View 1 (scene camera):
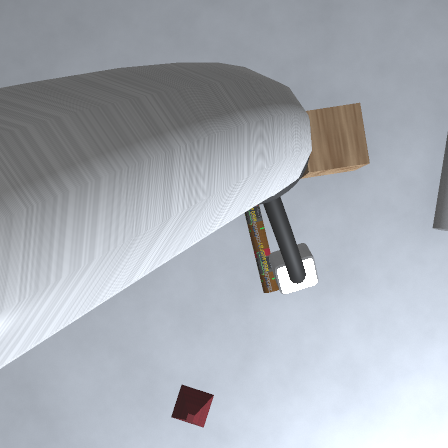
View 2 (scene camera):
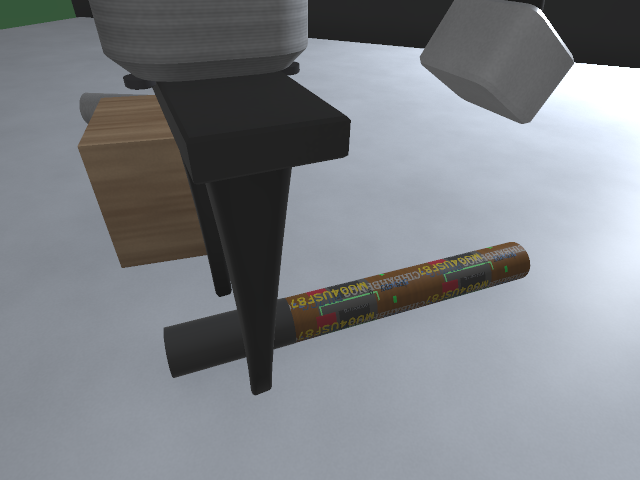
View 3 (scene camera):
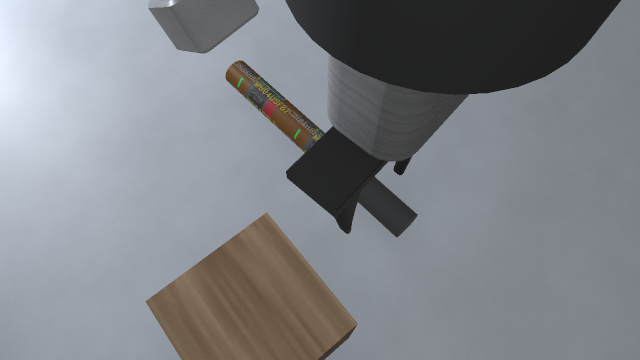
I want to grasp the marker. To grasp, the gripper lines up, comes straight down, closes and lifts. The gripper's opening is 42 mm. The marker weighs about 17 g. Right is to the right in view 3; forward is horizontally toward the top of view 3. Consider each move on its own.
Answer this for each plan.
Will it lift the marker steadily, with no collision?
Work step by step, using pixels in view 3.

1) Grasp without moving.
Open fingertips: (347, 227) and (396, 173)
Their height above the table: 6 mm
Way in: clear.
The fingers overlap it by 10 mm from their tips.
Width at the pads: 16 mm
Once gripped, the pads press on it about 5° from head-on.
Weight: about 17 g
Center of mass: (314, 142), 47 mm horizontally from the middle of where it's gripped
The pads can hold that.
Answer: Yes.

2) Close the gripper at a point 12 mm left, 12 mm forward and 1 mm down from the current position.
Open fingertips: (324, 207) and (374, 155)
Their height above the table: 5 mm
Way in: clear.
The fingers overlap it by 11 mm from their tips.
Width at the pads: 16 mm
Once gripped, the pads press on it head-on.
Weight: about 17 g
Center of mass: (314, 142), 30 mm horizontally from the middle of where it's gripped
The pads can hold that.
Answer: Yes.
